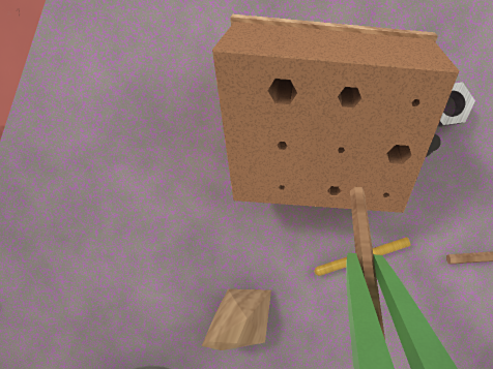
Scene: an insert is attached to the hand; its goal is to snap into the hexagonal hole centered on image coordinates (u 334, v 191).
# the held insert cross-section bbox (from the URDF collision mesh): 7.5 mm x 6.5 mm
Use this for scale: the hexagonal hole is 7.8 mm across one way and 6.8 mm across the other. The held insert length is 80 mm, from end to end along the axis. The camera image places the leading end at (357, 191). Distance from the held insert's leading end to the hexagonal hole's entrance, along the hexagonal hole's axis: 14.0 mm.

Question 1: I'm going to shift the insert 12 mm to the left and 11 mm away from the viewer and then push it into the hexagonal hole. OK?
Yes. It's already straight, so go ahead.
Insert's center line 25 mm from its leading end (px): (361, 228)
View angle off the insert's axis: 42°
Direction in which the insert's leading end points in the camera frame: [0.03, -0.69, 0.72]
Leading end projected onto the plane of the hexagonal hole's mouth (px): (355, 174)
